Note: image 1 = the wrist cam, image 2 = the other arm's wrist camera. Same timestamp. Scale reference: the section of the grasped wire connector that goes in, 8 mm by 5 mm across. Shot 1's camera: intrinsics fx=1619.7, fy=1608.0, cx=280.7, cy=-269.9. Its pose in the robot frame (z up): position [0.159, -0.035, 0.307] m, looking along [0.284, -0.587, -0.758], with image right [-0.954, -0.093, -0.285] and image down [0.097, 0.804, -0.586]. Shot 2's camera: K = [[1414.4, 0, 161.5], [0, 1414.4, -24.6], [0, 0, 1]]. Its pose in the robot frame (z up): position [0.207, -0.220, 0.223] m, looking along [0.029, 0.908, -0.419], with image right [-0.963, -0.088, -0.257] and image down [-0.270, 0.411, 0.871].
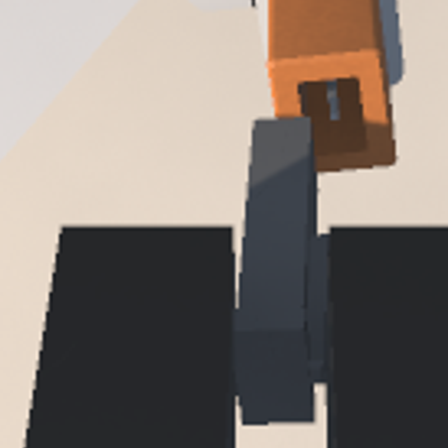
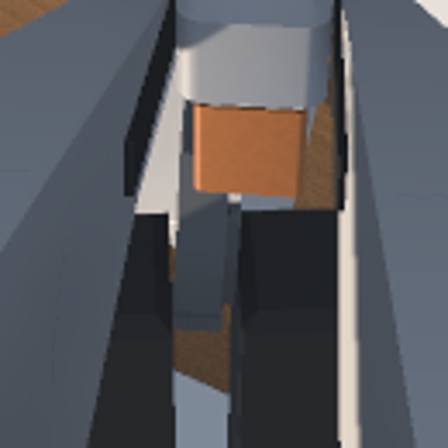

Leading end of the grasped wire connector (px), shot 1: [286, 152]
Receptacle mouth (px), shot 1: [333, 117]
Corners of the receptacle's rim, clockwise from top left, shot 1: [296, 82], [358, 76], [368, 150], [308, 157]
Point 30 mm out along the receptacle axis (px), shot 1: [345, 396]
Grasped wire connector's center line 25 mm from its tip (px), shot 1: [272, 374]
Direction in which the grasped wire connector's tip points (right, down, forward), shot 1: [0.04, -0.42, 0.91]
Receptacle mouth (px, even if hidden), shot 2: [252, 147]
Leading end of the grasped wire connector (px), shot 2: [207, 124]
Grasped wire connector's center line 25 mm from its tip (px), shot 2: [197, 294]
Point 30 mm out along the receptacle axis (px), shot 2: [246, 343]
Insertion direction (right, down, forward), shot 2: [-0.02, -0.79, -0.62]
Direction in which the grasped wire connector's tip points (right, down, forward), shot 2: [0.02, -0.80, -0.60]
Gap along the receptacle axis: 0.3 mm
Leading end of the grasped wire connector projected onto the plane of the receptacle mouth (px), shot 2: [207, 121]
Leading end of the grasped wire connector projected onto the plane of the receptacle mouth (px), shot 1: [286, 149]
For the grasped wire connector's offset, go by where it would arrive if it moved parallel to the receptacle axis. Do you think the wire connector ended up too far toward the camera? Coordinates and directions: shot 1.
No
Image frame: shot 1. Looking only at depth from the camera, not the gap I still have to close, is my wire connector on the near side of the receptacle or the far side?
It's on the far side.
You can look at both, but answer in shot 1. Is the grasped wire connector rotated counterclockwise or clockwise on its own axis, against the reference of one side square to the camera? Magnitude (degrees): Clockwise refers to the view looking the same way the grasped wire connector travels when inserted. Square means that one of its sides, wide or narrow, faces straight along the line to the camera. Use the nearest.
Counterclockwise, 8 degrees
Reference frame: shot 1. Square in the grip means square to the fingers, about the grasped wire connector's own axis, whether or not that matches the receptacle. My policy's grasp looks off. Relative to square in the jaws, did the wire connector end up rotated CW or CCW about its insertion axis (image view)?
CCW
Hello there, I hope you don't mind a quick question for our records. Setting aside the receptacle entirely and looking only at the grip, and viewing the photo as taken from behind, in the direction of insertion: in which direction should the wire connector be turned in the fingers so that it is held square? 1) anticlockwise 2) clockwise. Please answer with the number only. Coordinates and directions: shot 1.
2
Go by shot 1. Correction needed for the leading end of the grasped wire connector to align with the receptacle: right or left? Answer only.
Right
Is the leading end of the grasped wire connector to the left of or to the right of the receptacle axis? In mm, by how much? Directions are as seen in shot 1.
Left, 4.2 mm
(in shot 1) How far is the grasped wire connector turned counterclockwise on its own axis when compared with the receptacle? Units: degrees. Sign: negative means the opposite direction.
-2
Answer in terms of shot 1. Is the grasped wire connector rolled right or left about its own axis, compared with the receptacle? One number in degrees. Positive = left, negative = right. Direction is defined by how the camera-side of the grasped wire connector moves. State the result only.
-2
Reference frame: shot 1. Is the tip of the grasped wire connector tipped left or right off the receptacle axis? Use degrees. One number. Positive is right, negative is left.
2
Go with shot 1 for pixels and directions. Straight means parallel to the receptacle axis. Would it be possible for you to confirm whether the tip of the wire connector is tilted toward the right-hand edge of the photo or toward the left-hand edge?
It is tilted toward the right-hand edge.
